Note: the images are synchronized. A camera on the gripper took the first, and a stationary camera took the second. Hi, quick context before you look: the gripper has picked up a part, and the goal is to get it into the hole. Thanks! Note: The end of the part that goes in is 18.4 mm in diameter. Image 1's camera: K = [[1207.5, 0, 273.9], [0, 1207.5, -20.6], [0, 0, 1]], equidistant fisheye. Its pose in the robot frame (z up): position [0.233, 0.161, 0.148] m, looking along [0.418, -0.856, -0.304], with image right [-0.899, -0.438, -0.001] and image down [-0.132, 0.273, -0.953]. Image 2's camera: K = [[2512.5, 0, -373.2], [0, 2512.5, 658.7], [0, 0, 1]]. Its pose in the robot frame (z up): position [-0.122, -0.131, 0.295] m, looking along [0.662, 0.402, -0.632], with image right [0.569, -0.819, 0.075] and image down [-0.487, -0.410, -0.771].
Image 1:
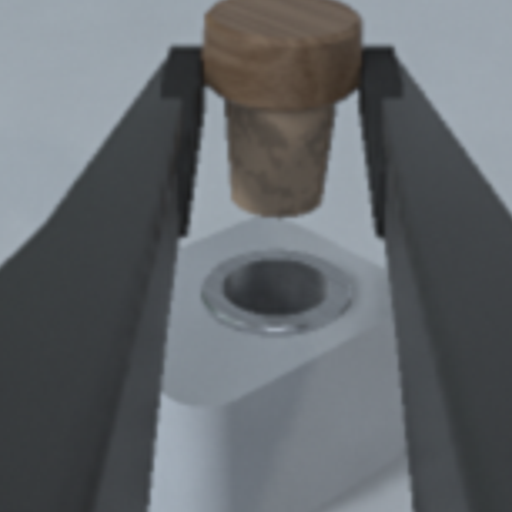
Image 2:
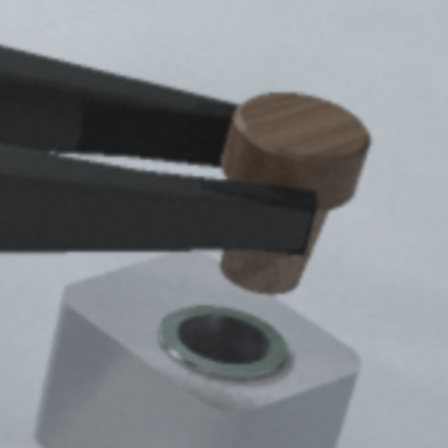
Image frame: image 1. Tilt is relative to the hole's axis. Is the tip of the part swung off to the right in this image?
No.

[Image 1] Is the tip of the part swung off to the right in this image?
No.

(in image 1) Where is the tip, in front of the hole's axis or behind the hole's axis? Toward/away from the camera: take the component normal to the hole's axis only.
Behind

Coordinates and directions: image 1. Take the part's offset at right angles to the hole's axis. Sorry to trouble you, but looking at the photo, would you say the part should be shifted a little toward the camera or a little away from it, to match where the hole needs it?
toward

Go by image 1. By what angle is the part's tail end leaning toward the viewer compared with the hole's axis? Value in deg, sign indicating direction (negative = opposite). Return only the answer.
-1

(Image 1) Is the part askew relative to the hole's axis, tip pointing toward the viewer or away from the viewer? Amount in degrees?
1° toward
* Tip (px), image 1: (276, 196)
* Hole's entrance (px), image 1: (276, 286)
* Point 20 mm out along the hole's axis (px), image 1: (276, 184)
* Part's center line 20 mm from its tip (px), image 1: (281, 88)
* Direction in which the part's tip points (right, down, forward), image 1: [-0.03, 0.96, 0.29]
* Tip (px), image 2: (259, 272)
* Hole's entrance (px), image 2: (223, 339)
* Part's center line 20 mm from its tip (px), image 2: (285, 183)
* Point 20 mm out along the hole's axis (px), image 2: (246, 251)
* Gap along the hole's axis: 15.9 mm
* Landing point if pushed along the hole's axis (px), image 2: (241, 341)
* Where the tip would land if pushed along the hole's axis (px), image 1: (276, 276)
